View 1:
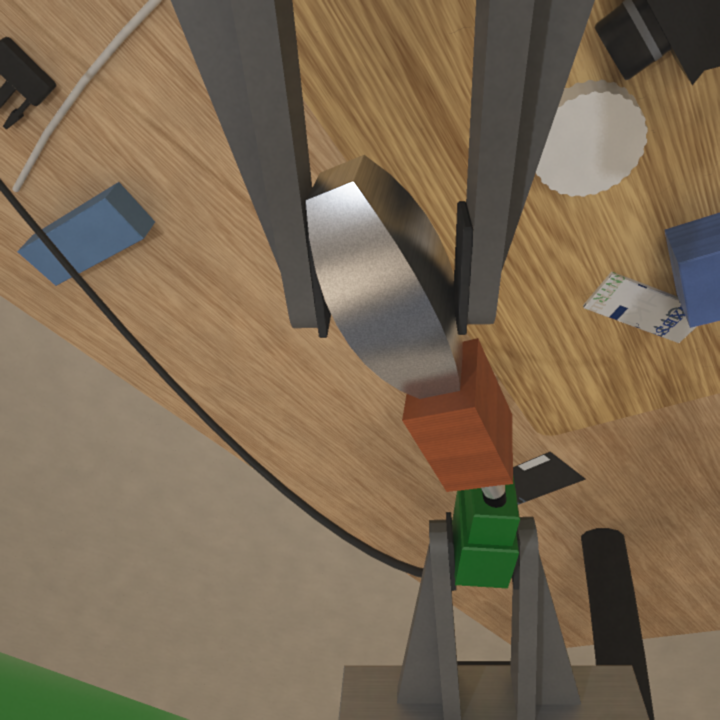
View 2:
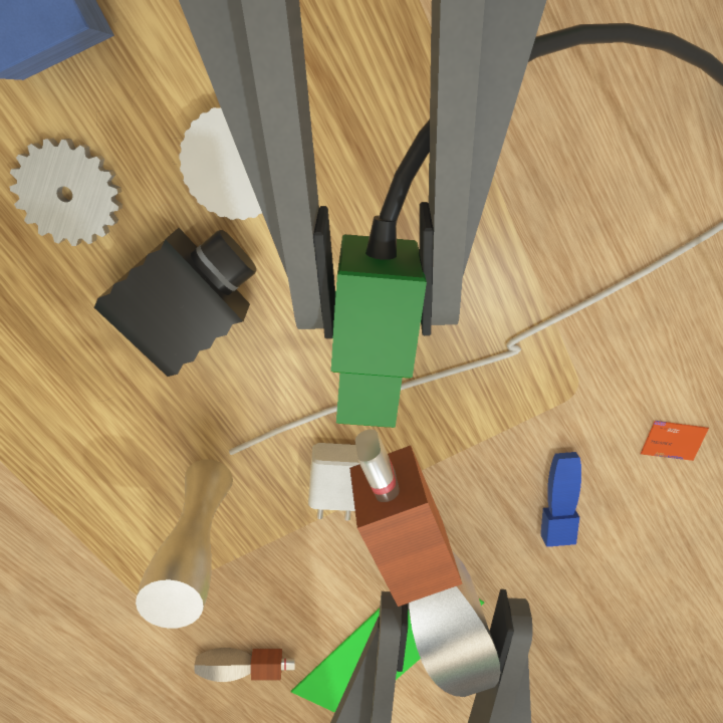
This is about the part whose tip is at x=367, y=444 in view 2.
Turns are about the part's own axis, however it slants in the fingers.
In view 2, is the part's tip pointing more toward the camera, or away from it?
toward
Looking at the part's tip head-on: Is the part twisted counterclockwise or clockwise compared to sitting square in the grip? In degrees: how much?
8° counterclockwise
